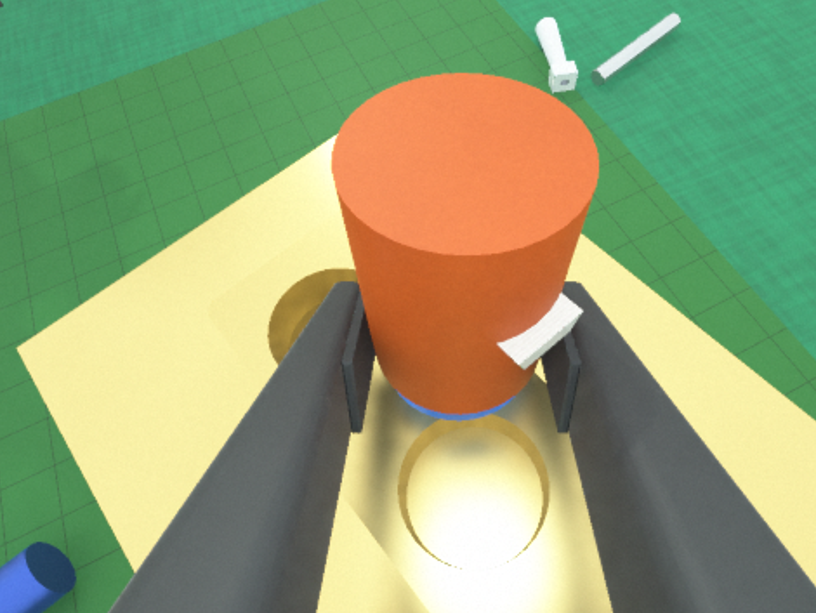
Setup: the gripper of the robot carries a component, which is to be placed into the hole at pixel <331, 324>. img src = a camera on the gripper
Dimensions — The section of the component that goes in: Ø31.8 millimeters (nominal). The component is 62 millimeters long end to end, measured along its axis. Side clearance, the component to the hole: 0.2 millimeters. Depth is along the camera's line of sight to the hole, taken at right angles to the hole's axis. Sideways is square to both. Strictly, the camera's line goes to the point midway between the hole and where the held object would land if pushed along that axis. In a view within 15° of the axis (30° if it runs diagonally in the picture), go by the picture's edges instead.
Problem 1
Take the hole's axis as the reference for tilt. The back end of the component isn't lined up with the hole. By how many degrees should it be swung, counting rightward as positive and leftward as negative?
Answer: -6°

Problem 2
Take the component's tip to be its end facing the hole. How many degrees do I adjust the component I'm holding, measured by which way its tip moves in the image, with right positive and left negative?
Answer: 6°

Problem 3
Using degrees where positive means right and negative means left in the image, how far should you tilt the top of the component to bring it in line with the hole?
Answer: -6°

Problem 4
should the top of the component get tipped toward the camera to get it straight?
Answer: yes

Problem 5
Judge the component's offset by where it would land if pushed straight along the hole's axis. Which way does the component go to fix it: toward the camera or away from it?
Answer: Away from the camera, 24 mm.

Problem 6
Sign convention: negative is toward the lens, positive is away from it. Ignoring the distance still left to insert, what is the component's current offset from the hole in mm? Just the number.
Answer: -24

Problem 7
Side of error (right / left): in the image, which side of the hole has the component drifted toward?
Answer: Right
